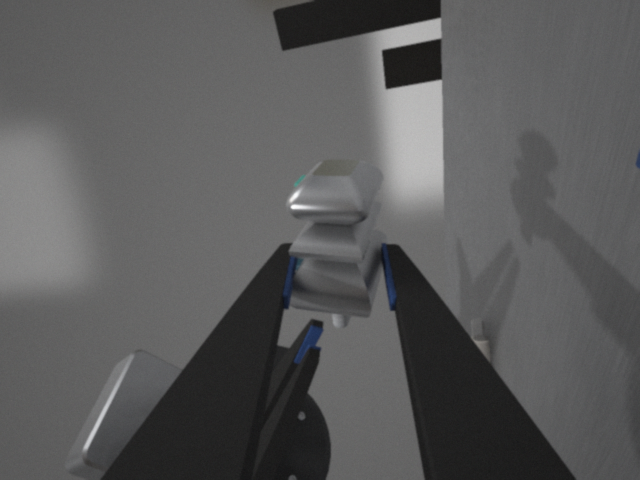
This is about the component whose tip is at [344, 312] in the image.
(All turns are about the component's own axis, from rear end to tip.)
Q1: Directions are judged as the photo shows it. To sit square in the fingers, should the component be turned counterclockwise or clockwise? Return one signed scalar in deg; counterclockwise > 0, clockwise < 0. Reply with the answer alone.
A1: +14
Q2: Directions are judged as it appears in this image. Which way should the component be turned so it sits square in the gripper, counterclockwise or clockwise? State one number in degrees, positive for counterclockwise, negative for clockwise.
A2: +14
